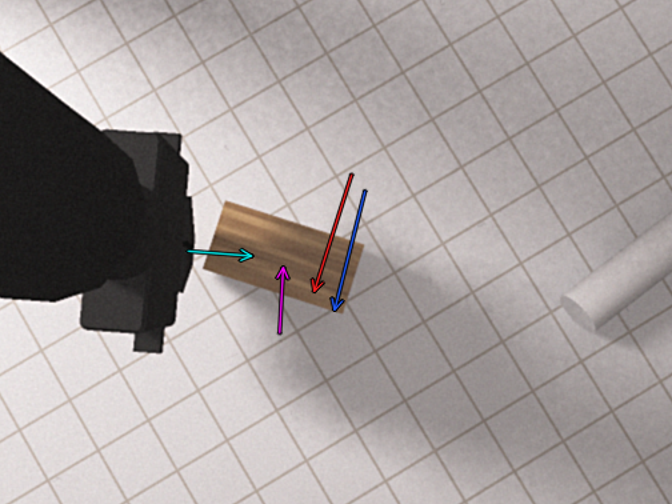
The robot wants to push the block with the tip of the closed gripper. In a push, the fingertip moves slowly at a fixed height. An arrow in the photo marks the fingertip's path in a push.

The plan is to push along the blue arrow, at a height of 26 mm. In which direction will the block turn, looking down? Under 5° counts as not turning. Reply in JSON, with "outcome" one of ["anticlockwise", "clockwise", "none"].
{"outcome": "clockwise"}
